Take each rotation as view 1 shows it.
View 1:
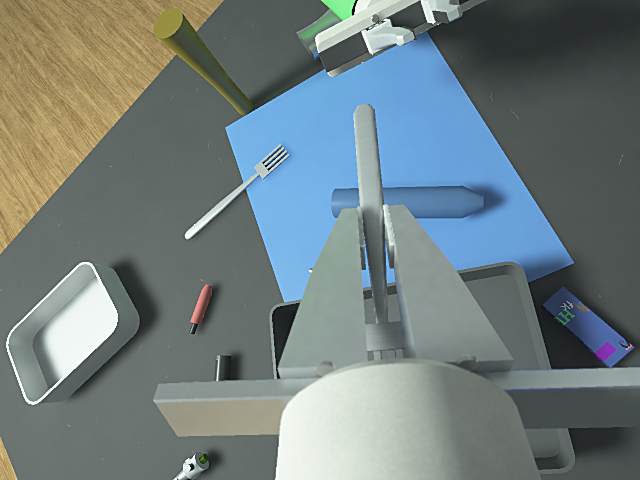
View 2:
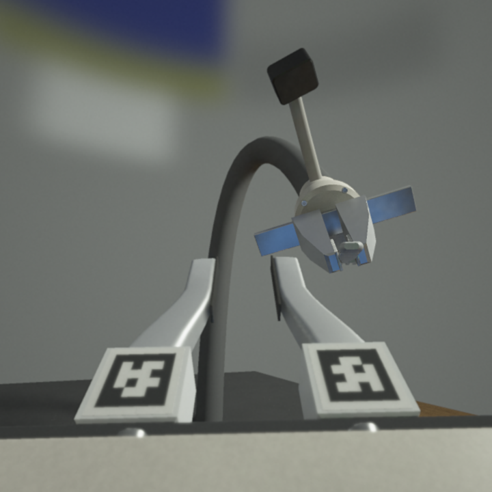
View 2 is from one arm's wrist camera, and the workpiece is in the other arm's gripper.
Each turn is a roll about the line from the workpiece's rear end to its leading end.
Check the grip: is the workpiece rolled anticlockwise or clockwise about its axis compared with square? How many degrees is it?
Anticlockwise, 13.9 degrees
